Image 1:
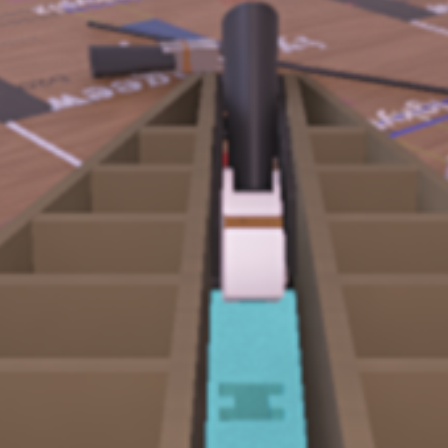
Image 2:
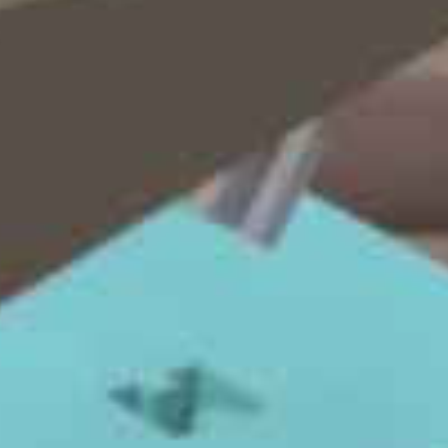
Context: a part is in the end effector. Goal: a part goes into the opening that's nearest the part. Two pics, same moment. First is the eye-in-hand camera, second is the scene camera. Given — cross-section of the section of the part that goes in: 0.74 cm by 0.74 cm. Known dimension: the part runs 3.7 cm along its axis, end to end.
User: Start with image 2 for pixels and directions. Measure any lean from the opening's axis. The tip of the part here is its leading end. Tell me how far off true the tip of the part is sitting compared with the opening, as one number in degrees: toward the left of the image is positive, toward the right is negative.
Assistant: 26°
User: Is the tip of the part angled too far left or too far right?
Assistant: Too far left
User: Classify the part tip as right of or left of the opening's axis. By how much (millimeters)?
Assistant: 1.1 mm right
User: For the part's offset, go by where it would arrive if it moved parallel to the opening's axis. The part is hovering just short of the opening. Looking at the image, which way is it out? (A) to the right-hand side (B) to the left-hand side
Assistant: A
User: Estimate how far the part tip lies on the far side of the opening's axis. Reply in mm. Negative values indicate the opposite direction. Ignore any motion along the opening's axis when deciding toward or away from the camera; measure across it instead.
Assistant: 0.7
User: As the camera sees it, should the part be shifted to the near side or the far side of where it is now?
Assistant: the near side
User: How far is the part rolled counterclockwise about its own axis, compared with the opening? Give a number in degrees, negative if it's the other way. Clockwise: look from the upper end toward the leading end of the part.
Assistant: 2
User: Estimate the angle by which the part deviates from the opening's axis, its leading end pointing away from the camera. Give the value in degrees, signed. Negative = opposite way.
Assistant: -22
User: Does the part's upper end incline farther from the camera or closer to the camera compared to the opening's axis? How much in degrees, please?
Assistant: 22° farther
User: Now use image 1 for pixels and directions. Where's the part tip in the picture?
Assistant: (252, 300)
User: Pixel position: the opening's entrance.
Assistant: (252, 400)
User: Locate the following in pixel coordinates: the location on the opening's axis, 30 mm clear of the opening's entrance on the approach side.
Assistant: (252, 187)
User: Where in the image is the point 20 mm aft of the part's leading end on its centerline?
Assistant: (251, 147)
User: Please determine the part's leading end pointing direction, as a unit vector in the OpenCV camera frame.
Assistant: [0.01, 0.95, -0.32]
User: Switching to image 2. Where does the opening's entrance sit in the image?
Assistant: (188, 399)
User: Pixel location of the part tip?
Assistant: (205, 217)
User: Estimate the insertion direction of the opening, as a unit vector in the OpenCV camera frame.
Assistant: [-0.01, 0.91, 0.42]
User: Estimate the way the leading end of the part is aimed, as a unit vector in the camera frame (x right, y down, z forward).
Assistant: [-0.46, 0.89, 0.04]
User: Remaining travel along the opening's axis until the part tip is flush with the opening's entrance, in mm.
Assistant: 13.7 mm
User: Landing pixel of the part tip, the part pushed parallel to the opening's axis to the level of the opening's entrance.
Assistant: (203, 394)
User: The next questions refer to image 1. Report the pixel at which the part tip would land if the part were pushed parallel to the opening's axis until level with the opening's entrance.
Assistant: (252, 395)
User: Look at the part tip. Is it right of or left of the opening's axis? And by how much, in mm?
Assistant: 0.0 mm
